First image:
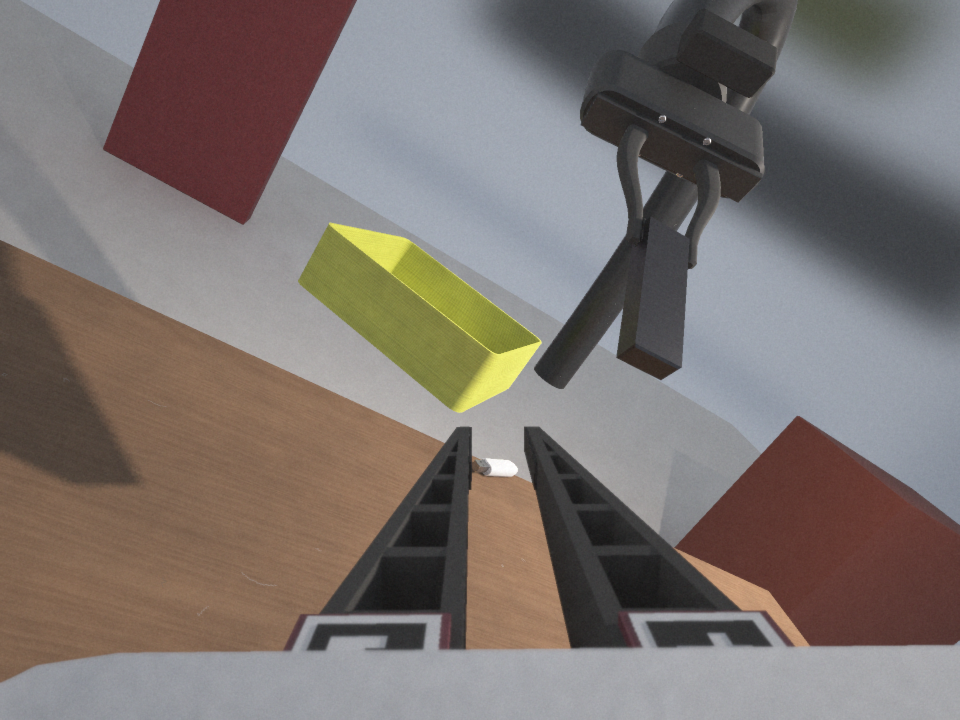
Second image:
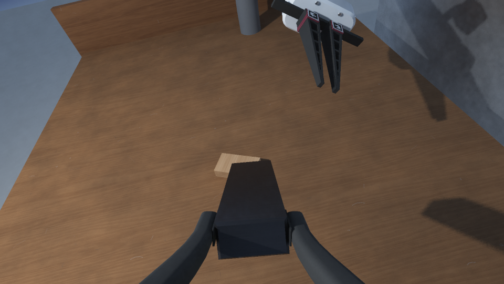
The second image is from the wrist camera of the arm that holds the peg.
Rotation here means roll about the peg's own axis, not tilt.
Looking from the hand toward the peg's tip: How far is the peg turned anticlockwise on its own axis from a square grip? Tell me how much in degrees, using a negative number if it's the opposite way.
5
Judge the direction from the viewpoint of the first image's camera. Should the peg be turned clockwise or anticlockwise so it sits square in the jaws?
anticlockwise
